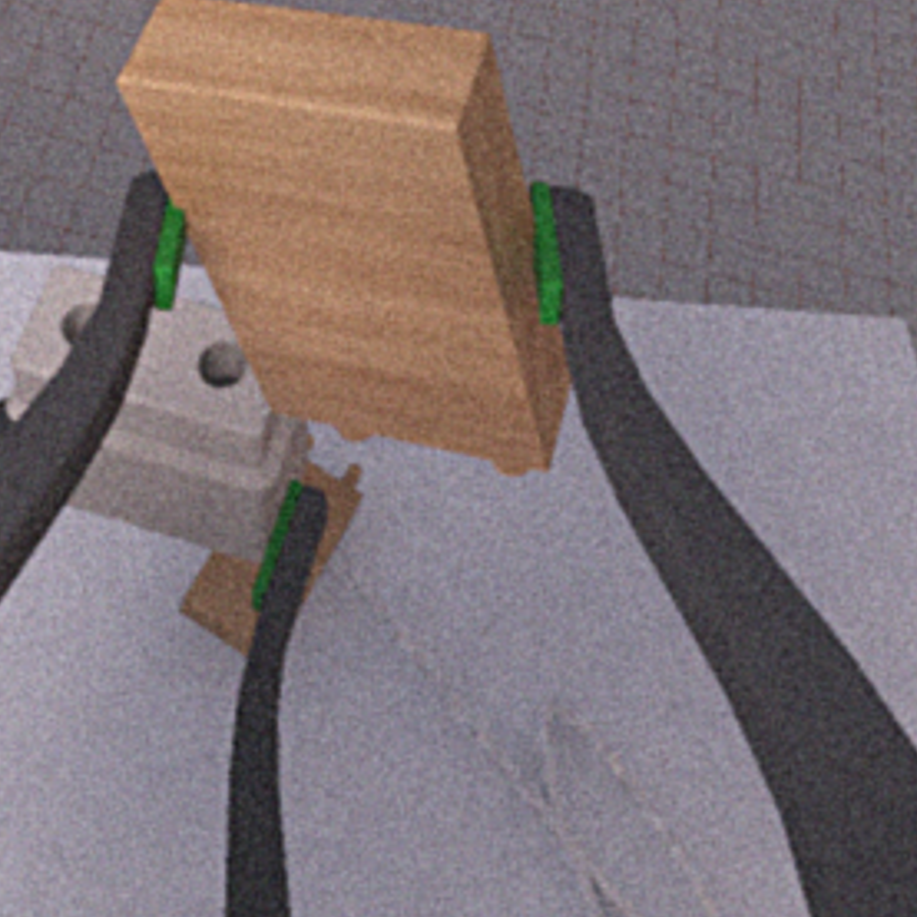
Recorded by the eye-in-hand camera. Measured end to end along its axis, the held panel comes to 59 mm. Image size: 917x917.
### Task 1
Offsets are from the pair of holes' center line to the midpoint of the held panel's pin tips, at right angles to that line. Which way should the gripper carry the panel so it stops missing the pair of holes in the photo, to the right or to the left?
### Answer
It should carry it to the left.

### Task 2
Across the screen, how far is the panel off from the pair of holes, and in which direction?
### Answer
29.2 mm to the right

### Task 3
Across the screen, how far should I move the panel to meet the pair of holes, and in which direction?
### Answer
29.2 mm to the left

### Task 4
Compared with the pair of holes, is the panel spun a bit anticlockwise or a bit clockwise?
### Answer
clockwise

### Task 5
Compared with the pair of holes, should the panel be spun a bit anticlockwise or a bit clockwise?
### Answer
anticlockwise

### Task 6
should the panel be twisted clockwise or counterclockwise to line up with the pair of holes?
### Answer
counterclockwise

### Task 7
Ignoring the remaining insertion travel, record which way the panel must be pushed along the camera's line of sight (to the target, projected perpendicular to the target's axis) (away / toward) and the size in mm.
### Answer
Away, 18.2 mm

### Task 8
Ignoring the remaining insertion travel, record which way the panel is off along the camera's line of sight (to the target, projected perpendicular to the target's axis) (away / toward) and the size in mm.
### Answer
Toward, 18.2 mm

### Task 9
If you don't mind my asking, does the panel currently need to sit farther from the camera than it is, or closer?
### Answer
farther

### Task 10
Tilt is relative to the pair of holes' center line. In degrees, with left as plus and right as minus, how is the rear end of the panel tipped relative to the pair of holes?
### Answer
+13°

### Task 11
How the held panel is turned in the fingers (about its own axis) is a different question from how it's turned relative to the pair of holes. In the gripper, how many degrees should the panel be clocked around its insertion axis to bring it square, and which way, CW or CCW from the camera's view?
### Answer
17° CCW

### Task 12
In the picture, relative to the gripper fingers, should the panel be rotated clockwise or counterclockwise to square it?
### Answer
It should be rotated counterclockwise.

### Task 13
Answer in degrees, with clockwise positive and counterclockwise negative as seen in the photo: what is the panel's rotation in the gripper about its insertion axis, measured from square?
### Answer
+17°

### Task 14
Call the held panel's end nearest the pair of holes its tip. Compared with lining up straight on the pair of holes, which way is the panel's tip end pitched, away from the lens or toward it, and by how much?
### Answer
Toward the lens, 4°

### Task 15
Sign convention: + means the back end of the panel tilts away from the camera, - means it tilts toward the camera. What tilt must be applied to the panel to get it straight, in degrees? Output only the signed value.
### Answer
-4

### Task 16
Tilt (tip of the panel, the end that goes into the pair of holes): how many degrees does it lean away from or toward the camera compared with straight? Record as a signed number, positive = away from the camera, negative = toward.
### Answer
-4°
